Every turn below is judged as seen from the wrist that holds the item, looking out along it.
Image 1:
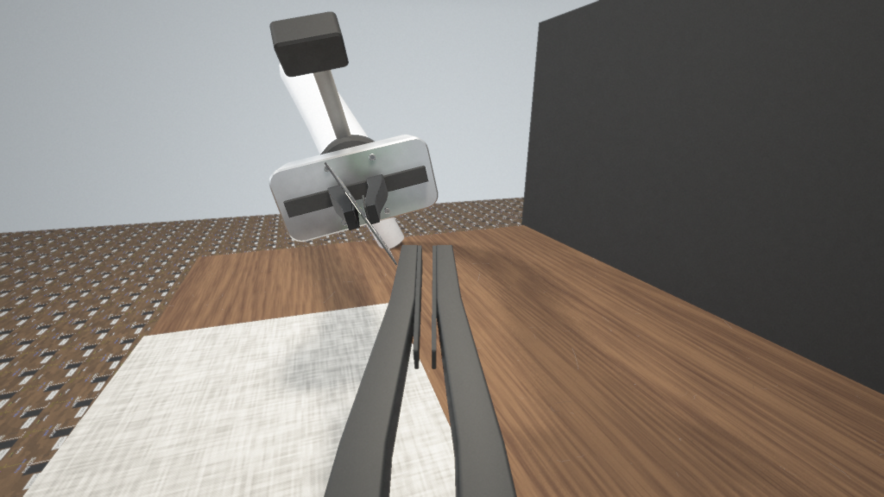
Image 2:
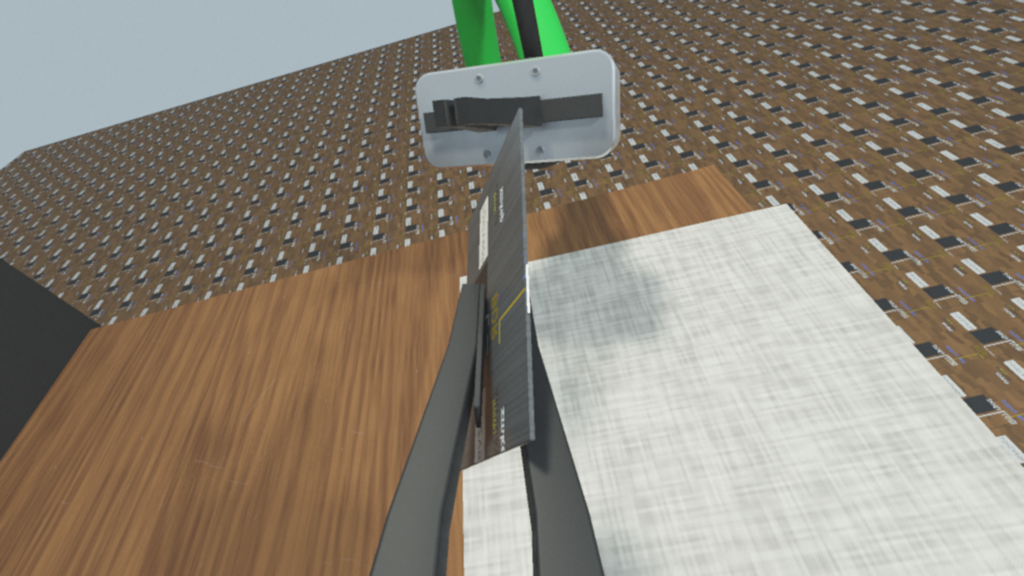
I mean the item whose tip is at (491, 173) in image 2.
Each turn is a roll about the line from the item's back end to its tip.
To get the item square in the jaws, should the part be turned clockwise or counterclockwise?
Counterclockwise

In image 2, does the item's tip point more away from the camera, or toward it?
Away

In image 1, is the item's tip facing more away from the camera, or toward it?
Toward

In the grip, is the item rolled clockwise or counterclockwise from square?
Clockwise
